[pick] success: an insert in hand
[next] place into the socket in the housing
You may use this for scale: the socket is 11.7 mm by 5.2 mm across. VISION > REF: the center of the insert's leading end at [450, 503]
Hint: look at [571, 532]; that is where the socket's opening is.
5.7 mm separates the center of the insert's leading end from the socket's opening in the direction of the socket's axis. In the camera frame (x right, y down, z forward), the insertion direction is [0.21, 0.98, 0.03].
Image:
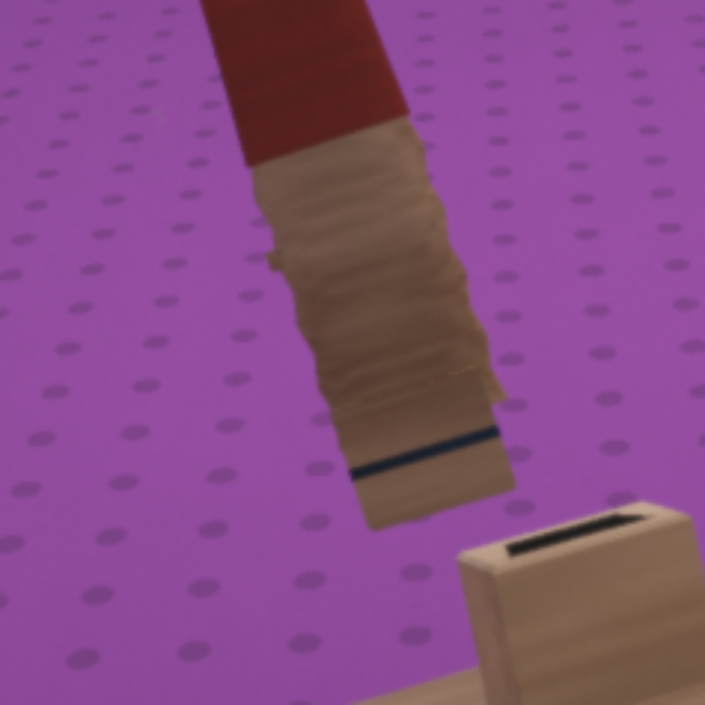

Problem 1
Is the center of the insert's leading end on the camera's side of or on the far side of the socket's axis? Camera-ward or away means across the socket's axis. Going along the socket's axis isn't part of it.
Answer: Camera's side
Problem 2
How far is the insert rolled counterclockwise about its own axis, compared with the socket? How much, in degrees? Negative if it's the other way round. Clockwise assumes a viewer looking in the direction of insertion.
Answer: -29
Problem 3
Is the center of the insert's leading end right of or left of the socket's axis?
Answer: Left
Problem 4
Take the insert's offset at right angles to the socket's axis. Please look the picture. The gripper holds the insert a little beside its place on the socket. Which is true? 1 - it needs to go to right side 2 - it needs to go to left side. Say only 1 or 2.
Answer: 1
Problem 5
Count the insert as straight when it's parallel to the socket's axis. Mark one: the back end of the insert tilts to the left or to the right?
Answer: left
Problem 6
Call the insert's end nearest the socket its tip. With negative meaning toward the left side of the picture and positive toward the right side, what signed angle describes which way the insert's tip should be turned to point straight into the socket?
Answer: -6°
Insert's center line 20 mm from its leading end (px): [358, 231]
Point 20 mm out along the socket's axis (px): [514, 268]
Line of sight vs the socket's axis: 79 degrees
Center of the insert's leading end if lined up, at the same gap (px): [555, 458]
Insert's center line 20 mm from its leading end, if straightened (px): [389, 223]
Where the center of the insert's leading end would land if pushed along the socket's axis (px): [467, 582]
